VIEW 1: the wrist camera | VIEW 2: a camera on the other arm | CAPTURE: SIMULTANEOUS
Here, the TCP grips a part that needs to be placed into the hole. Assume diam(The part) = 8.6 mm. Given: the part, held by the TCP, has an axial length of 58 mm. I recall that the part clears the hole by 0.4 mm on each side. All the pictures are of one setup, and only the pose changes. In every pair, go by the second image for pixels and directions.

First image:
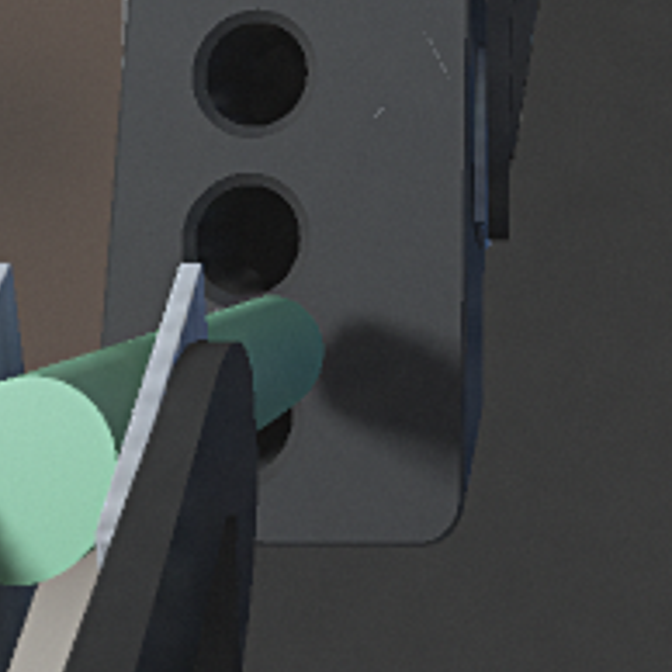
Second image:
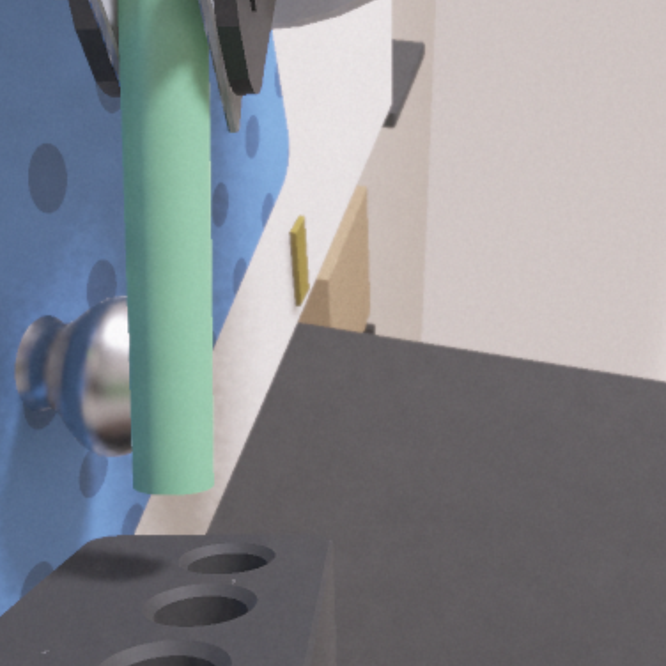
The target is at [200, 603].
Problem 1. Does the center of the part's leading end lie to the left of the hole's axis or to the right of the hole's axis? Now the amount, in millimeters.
2.0 mm left

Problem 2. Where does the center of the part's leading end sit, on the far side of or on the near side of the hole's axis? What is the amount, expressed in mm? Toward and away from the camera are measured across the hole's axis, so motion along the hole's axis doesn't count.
9.1 mm to the far side

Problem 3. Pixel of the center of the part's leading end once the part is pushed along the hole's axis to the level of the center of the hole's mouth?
[179, 575]

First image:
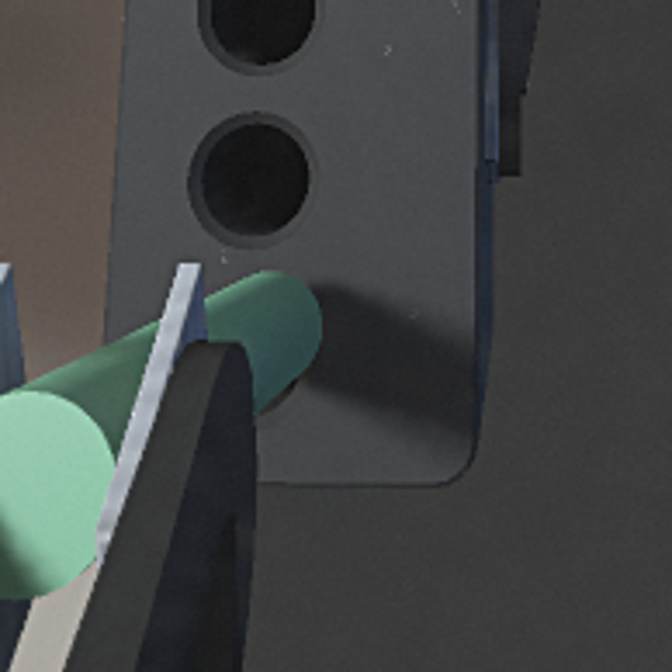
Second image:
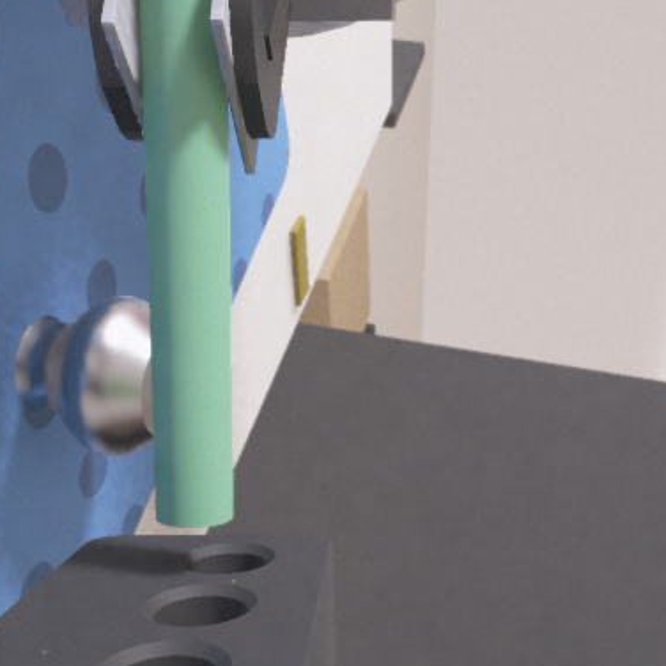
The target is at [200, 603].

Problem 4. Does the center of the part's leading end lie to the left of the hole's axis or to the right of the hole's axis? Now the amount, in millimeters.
0.1 mm left

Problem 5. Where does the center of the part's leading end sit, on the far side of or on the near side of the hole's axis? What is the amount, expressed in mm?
11.5 mm to the far side

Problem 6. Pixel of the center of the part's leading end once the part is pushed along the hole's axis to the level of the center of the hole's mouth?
[197, 566]

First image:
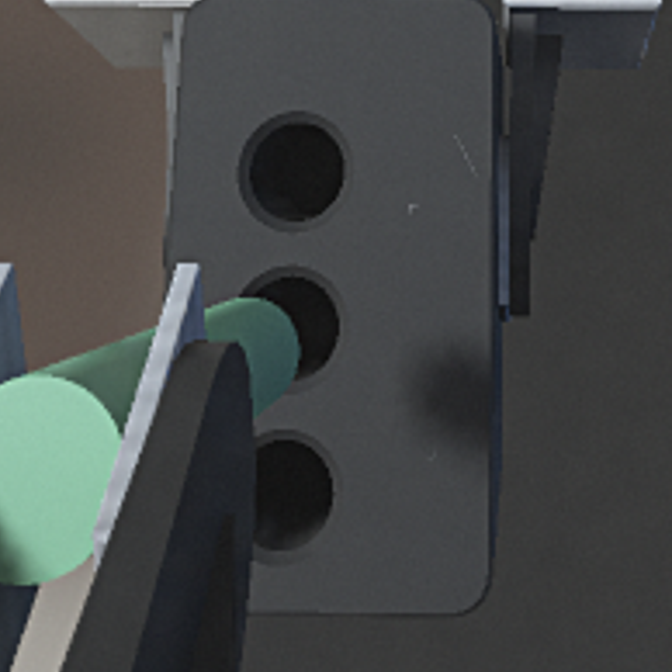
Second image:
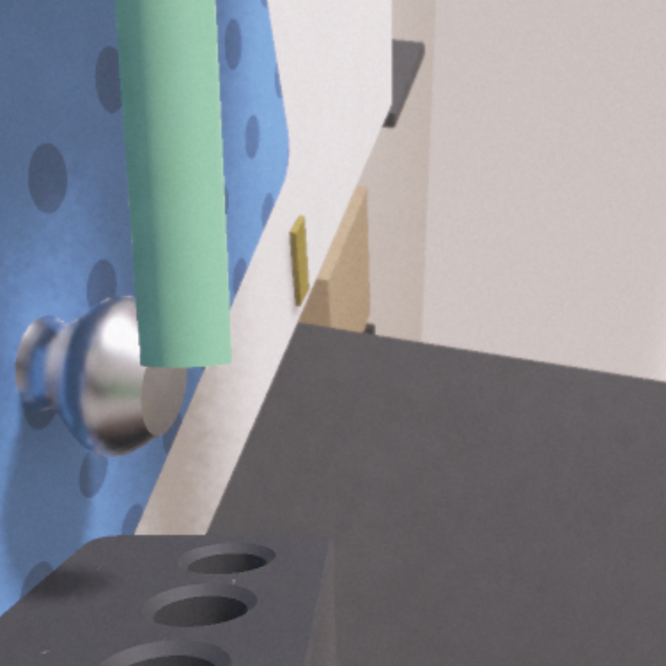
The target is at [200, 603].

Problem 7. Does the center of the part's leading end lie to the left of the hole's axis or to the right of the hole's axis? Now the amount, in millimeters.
0.0 mm

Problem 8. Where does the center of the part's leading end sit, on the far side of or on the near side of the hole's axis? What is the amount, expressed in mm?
0.0 mm

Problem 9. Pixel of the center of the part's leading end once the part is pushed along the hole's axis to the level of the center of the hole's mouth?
[200, 603]

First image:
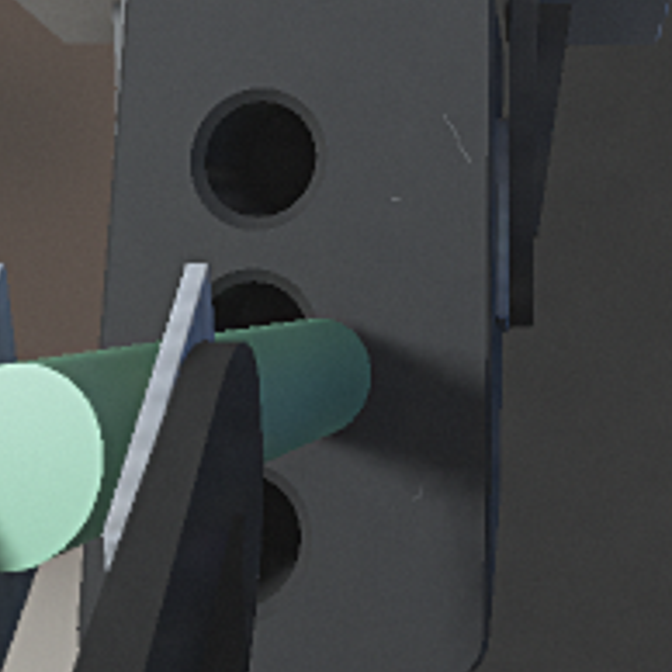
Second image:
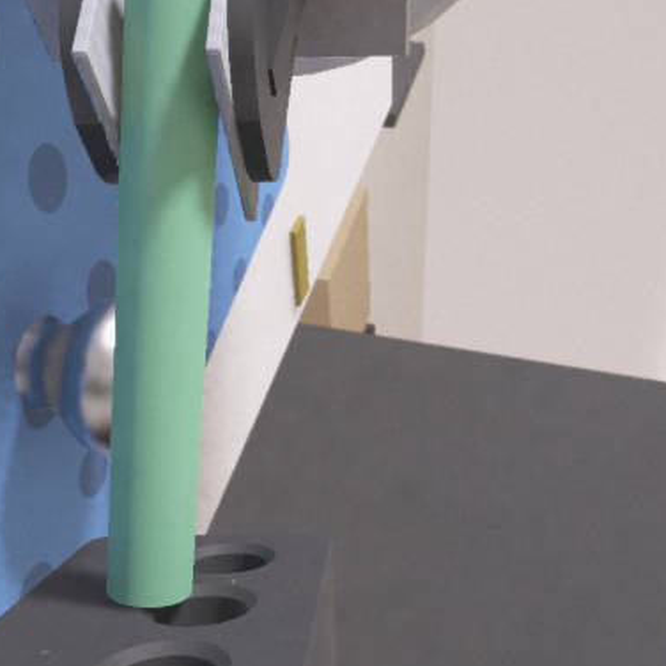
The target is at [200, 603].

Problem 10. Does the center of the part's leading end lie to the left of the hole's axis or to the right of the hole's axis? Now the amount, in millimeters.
4.9 mm left

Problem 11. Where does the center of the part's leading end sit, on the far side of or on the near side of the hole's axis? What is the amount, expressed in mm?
3.7 mm to the far side

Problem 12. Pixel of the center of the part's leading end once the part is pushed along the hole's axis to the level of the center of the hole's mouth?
[150, 595]
